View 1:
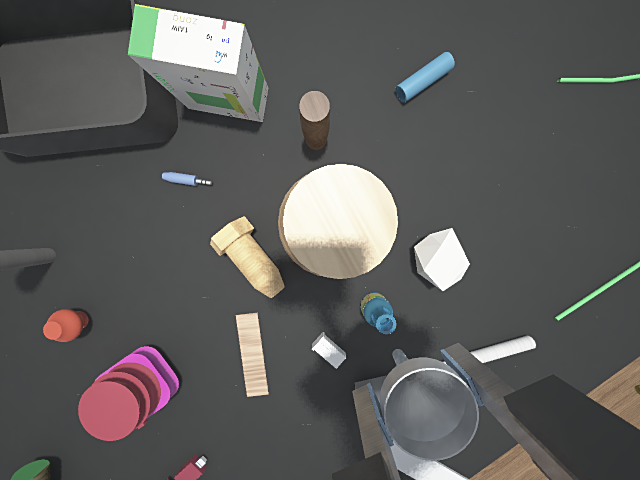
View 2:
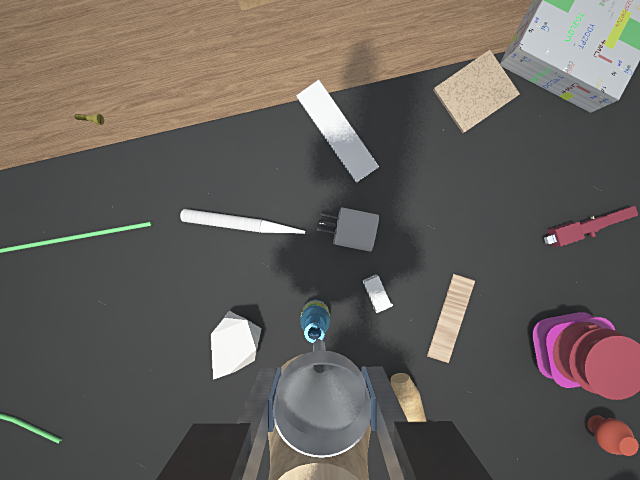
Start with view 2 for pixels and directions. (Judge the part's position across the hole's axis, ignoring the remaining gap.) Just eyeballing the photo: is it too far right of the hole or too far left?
It's too far right.
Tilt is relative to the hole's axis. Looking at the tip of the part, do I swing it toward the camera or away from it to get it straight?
Away
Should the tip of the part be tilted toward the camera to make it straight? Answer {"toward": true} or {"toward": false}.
{"toward": false}
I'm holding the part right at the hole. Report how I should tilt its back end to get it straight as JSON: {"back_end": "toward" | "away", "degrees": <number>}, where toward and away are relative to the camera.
{"back_end": "toward", "degrees": 3}
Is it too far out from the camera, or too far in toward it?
Too far in toward the camera, 5.6 mm.
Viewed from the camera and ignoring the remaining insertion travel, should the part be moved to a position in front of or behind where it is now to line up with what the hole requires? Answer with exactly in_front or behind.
behind
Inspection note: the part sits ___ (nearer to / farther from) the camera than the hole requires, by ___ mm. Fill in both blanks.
Nearer to, 5.6 mm
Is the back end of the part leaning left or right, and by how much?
Right, 2°
